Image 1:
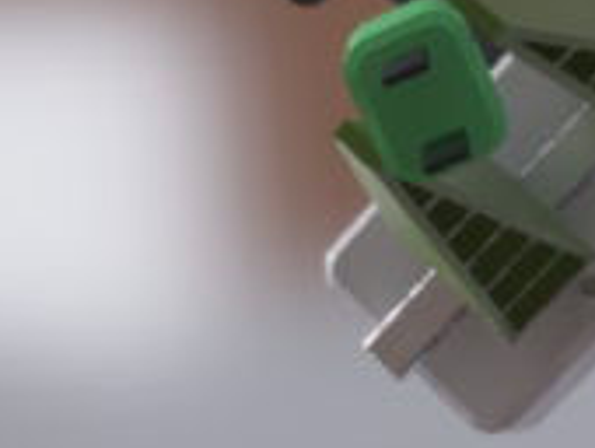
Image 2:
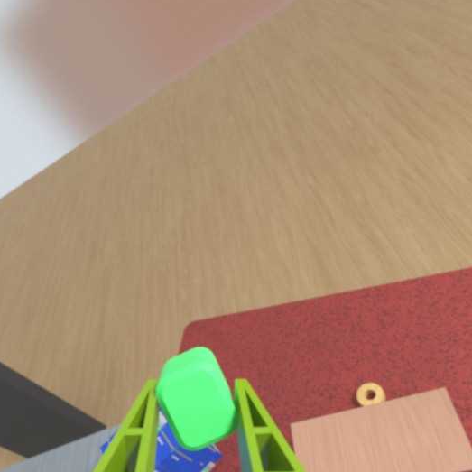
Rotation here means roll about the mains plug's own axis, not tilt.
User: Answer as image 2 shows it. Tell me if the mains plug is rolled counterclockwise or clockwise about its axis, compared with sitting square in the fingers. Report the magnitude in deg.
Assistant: counterclockwise, 25°

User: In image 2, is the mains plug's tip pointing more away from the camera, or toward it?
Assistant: away

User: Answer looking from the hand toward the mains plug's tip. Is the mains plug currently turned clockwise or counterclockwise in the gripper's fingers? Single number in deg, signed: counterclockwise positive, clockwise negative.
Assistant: +25

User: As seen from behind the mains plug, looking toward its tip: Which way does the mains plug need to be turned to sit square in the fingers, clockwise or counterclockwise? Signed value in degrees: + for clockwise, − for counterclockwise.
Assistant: +25
